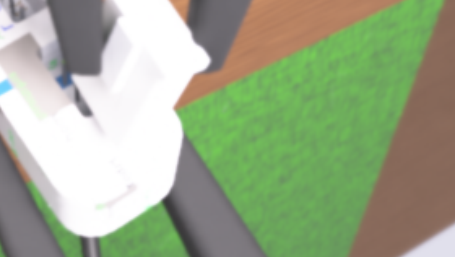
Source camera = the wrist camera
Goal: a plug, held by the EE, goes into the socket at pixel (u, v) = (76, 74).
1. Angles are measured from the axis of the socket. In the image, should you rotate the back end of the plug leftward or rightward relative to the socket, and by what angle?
Leftward, 13.9°
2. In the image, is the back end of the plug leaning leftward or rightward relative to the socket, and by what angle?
Rightward, 13.9°
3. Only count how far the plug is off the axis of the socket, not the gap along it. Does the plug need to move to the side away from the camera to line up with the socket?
Yes
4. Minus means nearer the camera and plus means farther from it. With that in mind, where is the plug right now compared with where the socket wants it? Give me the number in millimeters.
-9.7 mm
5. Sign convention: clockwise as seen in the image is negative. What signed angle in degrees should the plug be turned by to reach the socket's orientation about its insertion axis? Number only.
3.3
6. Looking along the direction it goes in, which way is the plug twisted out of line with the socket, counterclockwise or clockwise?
It's twisted 3.3° clockwise out of line.
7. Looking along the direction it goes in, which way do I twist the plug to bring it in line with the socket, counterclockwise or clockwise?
Twist it 3.3° counterclockwise.
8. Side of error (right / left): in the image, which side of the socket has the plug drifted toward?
Right
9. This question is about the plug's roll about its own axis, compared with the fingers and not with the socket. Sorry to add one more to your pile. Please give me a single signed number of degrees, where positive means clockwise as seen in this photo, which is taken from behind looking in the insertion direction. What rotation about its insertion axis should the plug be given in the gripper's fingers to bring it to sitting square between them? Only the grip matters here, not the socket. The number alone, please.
29.3
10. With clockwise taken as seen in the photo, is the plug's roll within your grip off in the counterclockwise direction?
Yes
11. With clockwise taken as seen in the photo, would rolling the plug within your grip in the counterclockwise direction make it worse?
Yes
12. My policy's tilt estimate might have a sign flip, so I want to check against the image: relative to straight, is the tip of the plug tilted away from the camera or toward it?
The tip is tilted toward the camera.
